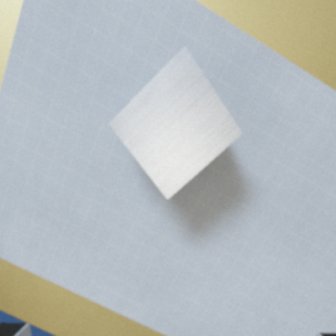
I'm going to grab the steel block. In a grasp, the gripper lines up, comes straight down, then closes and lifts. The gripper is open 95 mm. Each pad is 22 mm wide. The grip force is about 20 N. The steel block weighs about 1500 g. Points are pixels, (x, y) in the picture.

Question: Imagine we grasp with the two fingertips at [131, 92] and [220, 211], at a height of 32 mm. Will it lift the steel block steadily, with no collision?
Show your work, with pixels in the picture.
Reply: Way in: clear.
The fingers overlap it by 25 mm from their tips.
Width at the pads: 55 mm
Once gripped, the pads press on it head-on.
Weight: about 1500 g
Center of mass: [175, 134], 7 mm horizontally from the middle of where it's gripped
The pads can hold that.
Answer: Yes.
